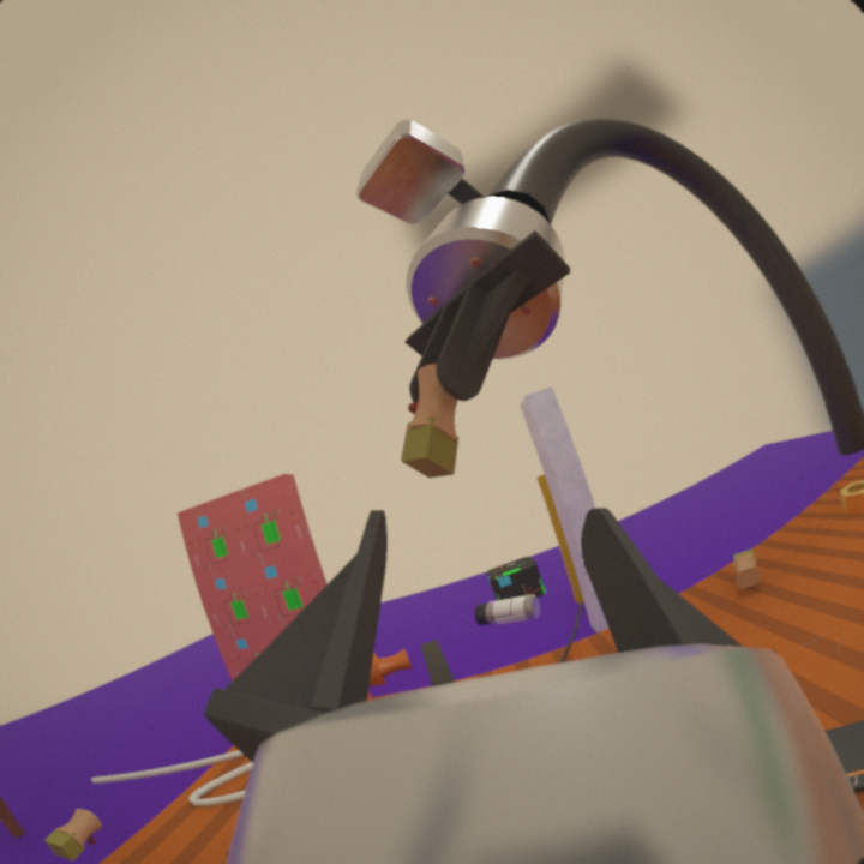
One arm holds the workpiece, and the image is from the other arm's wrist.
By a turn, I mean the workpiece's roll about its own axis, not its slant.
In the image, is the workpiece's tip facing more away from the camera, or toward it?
Toward

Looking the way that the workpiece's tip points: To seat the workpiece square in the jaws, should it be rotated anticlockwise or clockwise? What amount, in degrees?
Clockwise, 17°

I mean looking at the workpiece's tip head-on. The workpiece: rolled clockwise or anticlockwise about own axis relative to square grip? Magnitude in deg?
Clockwise, 17°

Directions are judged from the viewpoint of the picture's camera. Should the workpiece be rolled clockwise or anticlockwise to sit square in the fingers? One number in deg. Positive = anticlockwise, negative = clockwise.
17

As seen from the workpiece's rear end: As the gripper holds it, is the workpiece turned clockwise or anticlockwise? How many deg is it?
Anticlockwise, 17°
